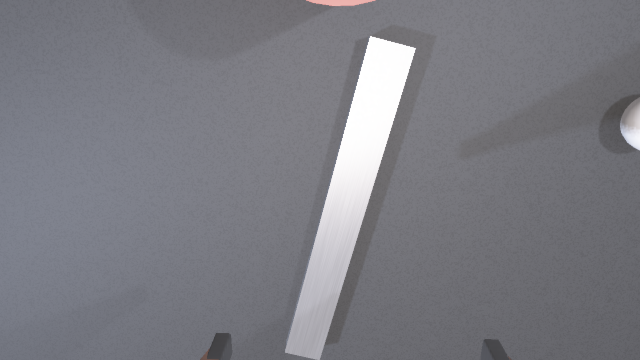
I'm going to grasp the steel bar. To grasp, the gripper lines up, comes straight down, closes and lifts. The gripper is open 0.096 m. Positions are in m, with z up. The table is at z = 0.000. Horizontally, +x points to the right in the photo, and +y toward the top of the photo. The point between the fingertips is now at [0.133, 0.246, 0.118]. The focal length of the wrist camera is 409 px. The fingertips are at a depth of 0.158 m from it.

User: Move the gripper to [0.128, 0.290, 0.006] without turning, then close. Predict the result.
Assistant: It swings in the fingers, since they grip too far from its center of mass.

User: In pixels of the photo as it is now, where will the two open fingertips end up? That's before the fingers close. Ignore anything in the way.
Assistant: [262, 156] and [420, 158]

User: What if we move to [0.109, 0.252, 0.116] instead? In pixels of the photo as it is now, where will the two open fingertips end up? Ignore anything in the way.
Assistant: [172, 324] and [420, 330]

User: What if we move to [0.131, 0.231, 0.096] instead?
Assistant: [242, 336] and [457, 341]

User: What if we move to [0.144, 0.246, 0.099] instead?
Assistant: [267, 313] and [492, 318]

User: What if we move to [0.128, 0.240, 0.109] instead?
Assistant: [226, 338] and [460, 344]
